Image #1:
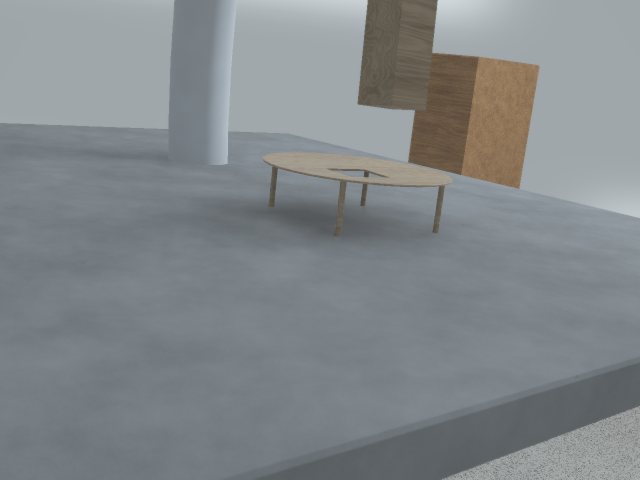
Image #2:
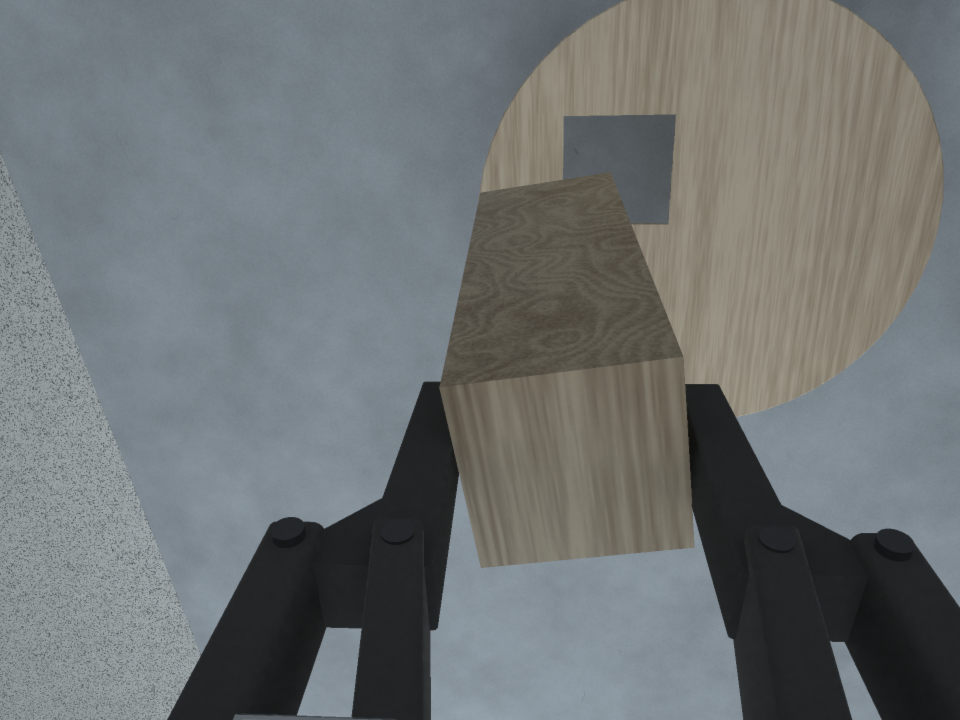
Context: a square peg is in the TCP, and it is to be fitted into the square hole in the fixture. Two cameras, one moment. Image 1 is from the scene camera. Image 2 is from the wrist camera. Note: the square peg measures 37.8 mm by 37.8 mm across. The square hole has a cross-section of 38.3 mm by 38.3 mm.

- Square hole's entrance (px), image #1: [358, 173]
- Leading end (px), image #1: [391, 107]
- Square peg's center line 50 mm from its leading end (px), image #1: [398, 42]
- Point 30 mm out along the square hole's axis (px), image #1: [362, 136]
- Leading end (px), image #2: [553, 244]
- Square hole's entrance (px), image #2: [617, 171]
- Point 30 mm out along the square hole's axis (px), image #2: [618, 190]
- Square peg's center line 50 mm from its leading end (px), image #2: [559, 312]
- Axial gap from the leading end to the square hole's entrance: 55.3 mm
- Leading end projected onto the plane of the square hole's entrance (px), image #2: [562, 200]
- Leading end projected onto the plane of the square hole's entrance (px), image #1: [382, 177]

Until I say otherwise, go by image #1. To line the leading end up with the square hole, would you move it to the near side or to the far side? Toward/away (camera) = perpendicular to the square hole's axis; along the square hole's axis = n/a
Far side

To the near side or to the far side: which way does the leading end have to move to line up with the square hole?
Far side

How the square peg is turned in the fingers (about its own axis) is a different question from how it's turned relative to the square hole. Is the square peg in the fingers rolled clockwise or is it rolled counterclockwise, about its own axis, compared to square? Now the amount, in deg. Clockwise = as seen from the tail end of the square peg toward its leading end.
Counterclockwise, 9°

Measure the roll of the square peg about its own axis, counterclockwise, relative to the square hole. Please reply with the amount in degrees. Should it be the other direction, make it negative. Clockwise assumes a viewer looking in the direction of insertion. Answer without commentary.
8

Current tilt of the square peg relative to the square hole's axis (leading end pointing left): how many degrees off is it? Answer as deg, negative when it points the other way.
-1

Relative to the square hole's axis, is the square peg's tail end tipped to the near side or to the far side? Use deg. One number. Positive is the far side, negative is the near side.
5

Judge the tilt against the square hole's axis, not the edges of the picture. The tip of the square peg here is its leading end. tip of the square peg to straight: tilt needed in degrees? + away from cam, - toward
+5°

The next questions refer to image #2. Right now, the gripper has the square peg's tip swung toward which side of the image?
Left

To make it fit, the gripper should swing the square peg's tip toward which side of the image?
Right
